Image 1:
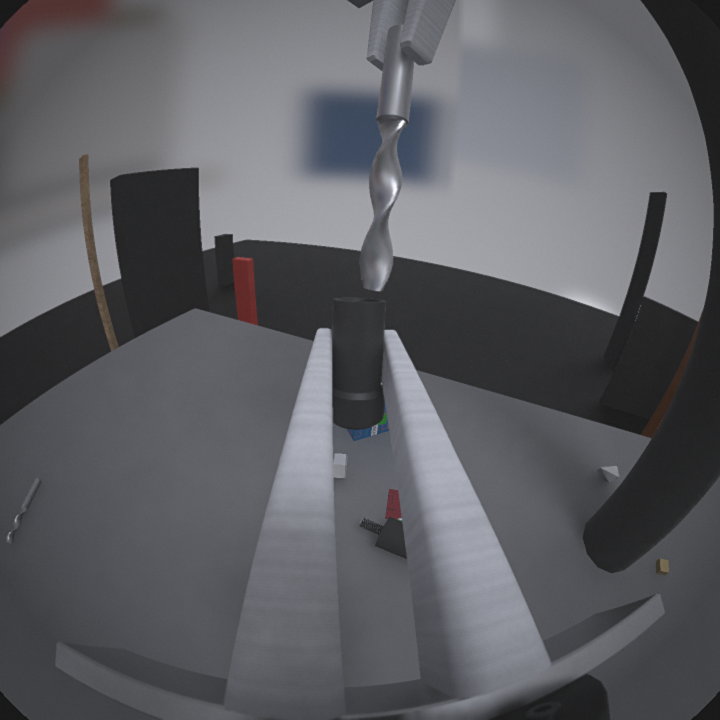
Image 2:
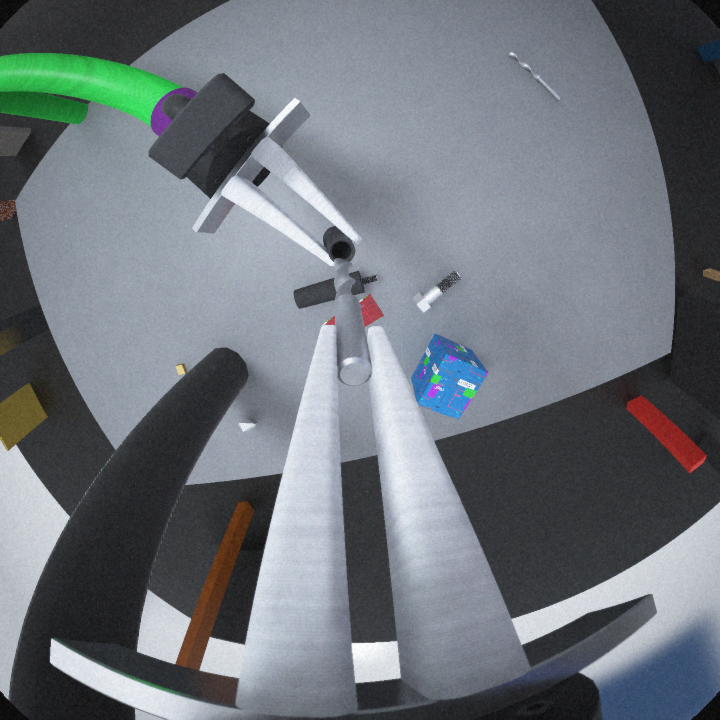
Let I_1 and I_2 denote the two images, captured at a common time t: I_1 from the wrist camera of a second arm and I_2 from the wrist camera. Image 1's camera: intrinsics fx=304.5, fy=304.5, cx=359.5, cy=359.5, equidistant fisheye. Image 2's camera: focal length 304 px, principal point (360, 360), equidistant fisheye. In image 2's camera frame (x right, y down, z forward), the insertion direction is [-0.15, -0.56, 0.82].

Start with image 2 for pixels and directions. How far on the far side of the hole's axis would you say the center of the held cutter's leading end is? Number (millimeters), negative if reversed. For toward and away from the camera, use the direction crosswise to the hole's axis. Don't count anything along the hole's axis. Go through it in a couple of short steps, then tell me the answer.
Image 2: leading end at (342, 263), hole at (341, 251)
Image 1: leading end at (372, 289), hole at (359, 299)
Let g be the gap along the axis, d the offset away from image 2's camera, and s the offset to the right in image 2
s ≈ -1.8 mm
In image 2 it looks 6.3 mm out along the axis: 0.25 g + 0.97 d + 0.02 s = 6.3
In image 1 it looks 3.4 mm out along the axis: 1.0 g + 0.08 d + 0.03 s = 3.4
Solving: g = 3.0 mm, d = 5.8 mm
Answer: +5.8

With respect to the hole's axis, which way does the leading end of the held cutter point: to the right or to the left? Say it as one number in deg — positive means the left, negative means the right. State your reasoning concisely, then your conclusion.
Leading end at (342, 263)
50 mm back along its center line: (346, 300)
If it were straight, that would be at (355, 296)
The difference has a component of 9.2 px to the left
At about 2.46 px/mm, that's 9.2 / 2.46 = 3.7 mm
Its back end leans asin(3.7 / 50) = 4° that way, so its leading end points to the right
Answer: -4

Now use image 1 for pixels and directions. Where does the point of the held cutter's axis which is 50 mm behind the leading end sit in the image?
(390, 135)

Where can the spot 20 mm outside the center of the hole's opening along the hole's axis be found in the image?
(362, 230)

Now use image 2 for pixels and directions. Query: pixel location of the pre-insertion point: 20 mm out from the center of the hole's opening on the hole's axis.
(345, 260)

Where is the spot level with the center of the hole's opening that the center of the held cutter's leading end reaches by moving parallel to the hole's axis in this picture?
(342, 261)

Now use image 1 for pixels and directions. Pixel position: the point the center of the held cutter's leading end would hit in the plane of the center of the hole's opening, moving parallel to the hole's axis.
(372, 299)

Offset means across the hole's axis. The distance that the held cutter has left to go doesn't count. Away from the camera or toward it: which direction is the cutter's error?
Away from the camera.
